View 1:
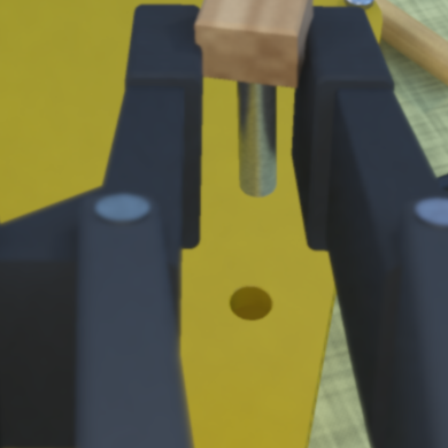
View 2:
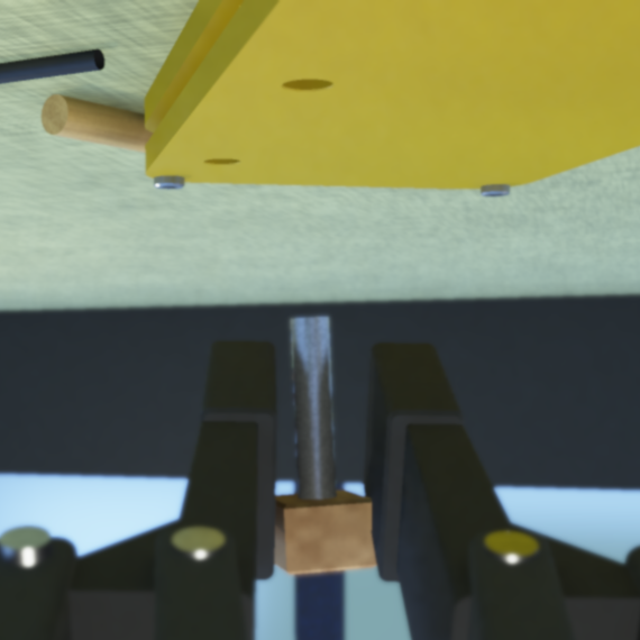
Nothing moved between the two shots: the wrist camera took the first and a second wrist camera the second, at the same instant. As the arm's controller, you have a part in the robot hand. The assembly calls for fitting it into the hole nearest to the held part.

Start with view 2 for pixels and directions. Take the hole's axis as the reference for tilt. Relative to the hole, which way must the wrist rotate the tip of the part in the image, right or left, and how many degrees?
Right, 2 degrees

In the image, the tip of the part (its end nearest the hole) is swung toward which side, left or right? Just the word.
left

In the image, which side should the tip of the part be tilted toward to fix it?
Right

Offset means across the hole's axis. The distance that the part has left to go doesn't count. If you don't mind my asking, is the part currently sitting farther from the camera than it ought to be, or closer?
closer
